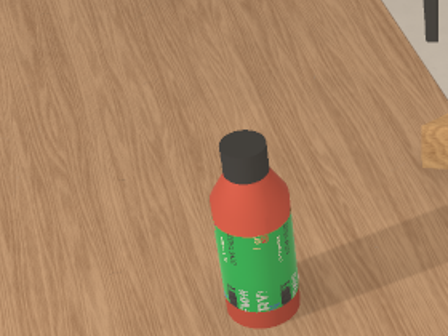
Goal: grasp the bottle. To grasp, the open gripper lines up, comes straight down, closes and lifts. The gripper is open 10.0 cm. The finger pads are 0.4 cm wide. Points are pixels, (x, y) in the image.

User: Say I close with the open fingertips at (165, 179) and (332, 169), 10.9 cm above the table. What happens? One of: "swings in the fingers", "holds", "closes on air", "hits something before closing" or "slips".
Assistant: holds
